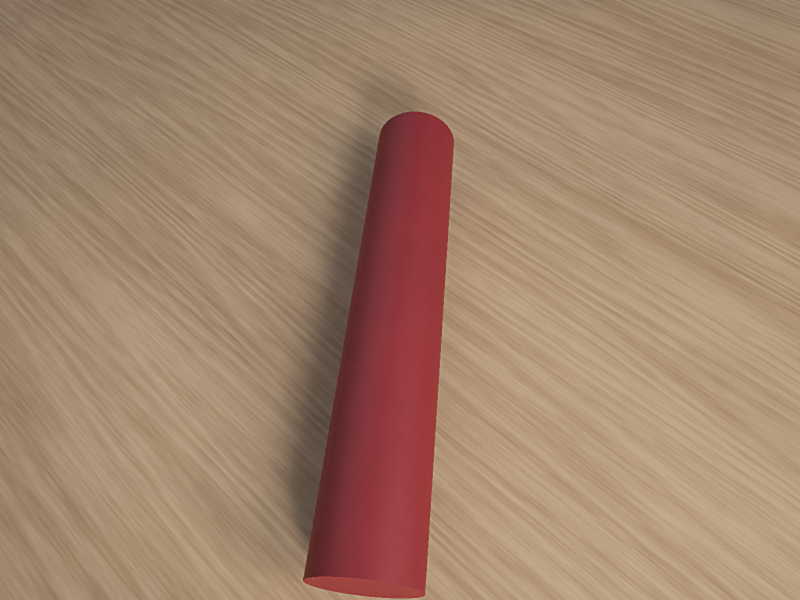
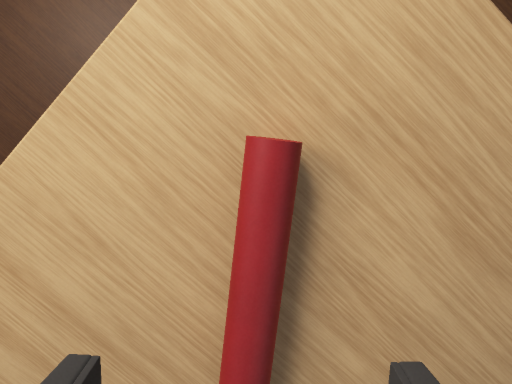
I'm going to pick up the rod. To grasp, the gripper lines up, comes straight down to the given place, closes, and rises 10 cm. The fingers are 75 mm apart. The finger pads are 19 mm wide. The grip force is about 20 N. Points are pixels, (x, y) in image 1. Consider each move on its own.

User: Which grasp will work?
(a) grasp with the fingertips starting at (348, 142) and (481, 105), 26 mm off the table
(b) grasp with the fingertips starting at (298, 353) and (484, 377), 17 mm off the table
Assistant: (b)

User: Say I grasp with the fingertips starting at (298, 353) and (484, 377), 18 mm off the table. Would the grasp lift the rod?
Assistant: Yes.

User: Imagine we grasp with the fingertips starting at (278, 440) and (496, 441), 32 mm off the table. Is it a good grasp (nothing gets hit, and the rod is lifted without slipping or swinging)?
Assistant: No.

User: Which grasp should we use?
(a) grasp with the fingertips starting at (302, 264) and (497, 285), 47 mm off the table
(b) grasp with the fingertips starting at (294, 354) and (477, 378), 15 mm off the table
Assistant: (b)

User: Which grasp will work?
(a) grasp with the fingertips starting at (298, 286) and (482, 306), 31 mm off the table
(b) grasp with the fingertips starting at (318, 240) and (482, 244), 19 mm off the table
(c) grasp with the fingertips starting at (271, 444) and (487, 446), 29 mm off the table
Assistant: (b)

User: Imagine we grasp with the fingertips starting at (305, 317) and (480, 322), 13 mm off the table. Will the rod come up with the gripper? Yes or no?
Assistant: Yes

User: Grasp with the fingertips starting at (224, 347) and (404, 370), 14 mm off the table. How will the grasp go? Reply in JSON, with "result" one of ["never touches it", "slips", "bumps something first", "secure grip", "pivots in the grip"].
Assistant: {"result": "bumps something first"}
